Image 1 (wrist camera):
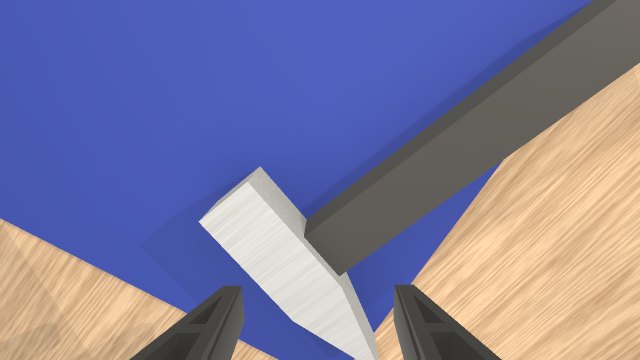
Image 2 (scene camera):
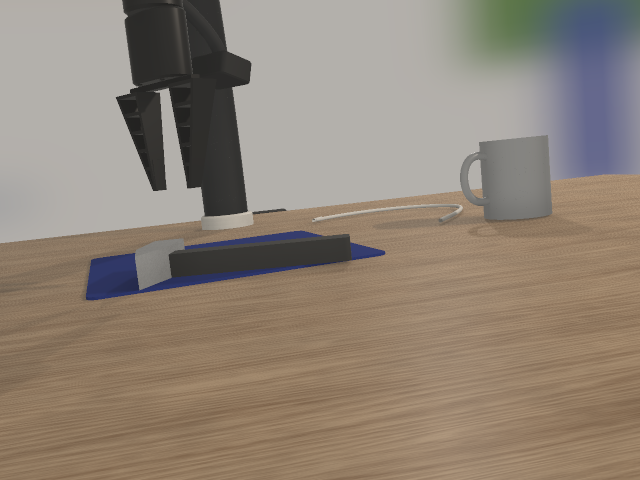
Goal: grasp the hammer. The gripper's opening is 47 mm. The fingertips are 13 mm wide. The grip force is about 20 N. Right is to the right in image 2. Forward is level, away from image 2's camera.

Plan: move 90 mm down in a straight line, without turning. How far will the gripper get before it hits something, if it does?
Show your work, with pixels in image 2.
Path of the gripper's tip: (176, 189) to (188, 279)
Height above the table: 82 mm to -7 mm
After 54 mm, a finger hits the hammer at (163, 243).
Answer: About 54 mm
